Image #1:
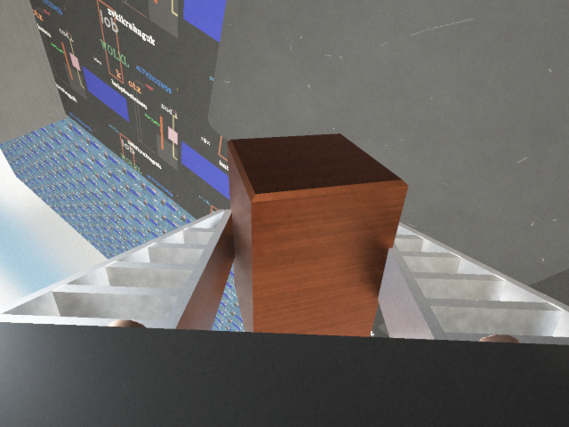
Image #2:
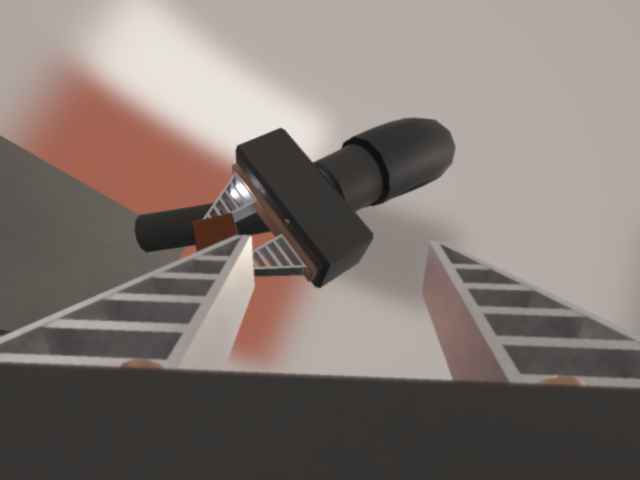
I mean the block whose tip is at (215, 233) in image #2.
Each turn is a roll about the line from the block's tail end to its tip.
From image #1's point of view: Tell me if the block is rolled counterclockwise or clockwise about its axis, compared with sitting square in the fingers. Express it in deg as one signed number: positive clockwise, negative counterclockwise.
-19
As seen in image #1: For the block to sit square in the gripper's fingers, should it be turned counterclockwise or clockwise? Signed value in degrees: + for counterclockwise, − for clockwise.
-19
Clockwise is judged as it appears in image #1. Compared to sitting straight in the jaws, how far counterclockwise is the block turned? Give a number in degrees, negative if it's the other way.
+19
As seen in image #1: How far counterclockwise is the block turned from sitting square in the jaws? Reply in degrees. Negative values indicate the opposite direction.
+19
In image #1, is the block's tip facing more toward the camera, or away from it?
away
